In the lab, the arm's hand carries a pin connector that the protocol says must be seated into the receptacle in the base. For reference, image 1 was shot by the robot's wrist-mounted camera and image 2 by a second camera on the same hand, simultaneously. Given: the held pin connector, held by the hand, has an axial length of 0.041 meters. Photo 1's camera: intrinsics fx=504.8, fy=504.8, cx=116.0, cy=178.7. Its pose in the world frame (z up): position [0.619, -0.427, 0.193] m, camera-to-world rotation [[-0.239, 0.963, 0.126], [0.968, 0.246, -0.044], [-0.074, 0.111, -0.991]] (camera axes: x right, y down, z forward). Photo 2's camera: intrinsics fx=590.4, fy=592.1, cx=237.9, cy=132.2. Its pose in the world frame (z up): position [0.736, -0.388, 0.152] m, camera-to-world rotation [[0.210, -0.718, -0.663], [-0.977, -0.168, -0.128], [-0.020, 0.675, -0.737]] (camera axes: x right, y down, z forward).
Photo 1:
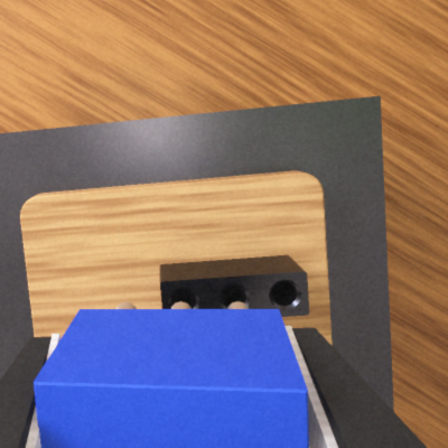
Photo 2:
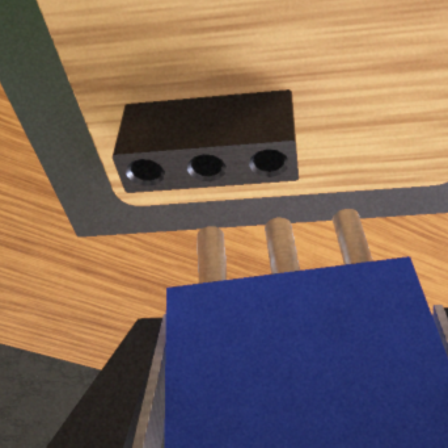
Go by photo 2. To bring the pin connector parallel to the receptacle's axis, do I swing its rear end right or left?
Left

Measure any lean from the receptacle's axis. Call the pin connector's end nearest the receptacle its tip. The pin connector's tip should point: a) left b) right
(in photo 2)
b

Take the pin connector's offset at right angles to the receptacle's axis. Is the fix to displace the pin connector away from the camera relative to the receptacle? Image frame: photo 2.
No

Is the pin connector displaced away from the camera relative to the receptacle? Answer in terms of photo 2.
Yes

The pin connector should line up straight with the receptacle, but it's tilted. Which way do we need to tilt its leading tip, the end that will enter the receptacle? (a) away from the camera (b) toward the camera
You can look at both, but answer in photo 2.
b
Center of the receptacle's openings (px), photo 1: [234, 298]
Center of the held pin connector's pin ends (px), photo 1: [181, 312]
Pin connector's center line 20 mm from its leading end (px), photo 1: [175, 356]
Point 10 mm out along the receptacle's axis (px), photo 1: [241, 314]
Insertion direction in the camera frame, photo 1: [0.07, -0.11, 0.99]
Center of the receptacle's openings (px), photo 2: [206, 168]
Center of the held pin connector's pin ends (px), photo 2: [277, 226]
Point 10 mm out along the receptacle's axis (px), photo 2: [203, 208]
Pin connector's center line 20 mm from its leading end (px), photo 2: [295, 329]
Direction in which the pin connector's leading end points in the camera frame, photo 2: [-0.08, -0.65, 0.75]
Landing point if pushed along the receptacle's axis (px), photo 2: [275, 172]
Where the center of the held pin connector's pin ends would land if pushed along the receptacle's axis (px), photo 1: [178, 292]
